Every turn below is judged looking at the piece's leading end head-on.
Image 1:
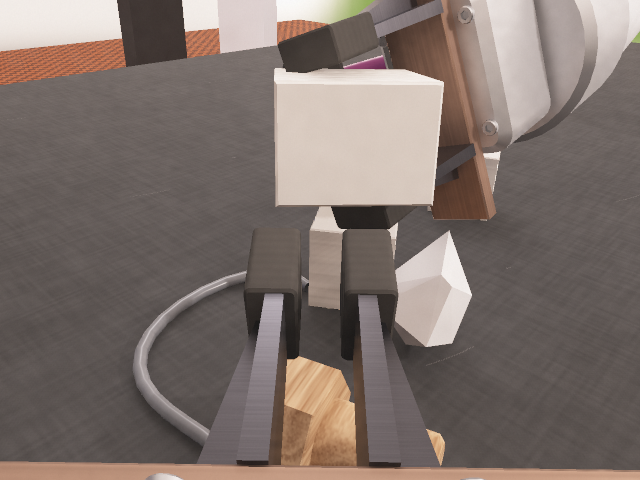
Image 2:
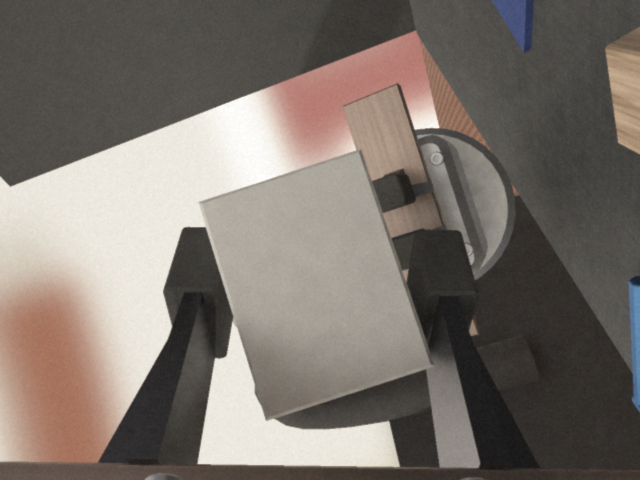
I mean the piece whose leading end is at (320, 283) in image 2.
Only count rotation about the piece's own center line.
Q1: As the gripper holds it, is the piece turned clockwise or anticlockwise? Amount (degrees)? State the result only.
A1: Clockwise, 18.8°
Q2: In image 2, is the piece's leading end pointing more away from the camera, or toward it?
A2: Away
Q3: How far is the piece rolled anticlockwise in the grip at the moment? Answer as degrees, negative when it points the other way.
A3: -18.8
